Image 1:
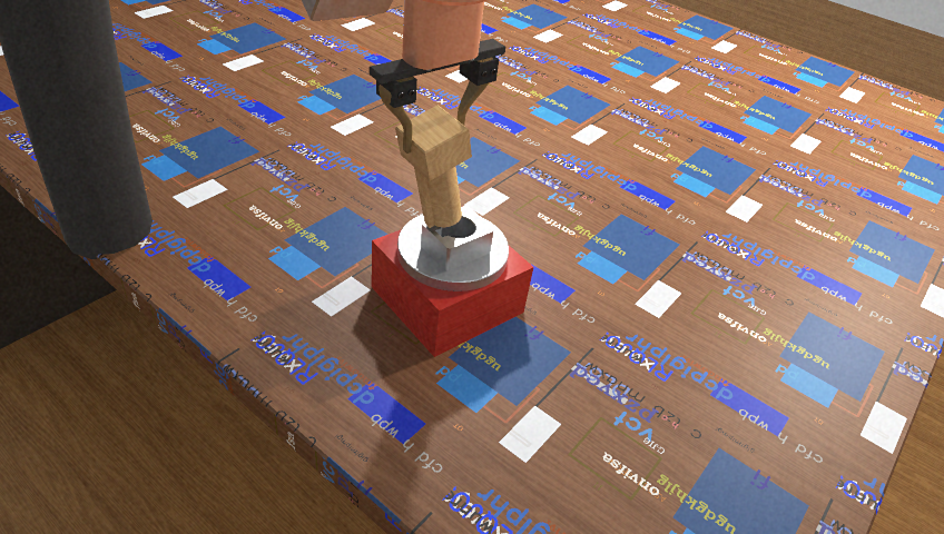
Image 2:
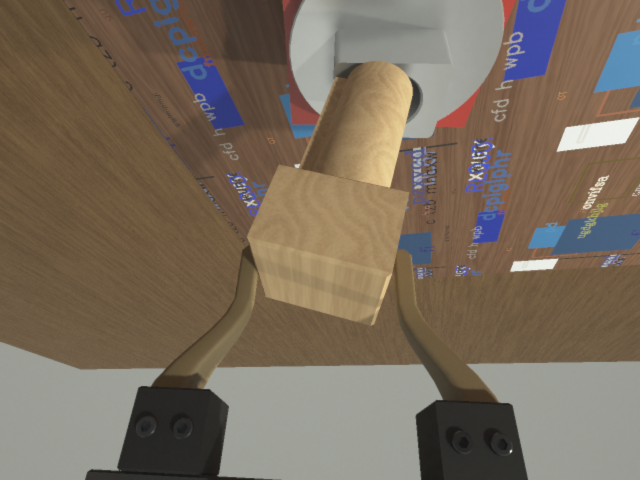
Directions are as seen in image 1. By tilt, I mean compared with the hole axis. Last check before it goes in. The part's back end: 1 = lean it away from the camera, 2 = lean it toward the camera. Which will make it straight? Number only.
1

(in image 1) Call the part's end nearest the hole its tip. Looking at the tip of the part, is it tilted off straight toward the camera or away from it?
Away

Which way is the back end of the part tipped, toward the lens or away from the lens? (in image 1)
Toward the lens

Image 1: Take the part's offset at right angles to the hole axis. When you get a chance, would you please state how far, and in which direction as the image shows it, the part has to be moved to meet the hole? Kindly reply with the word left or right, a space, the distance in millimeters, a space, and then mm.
right 11.3 mm

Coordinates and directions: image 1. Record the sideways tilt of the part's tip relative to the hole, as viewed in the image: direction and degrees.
Right, 10°

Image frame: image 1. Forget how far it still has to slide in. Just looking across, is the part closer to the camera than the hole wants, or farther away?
farther away
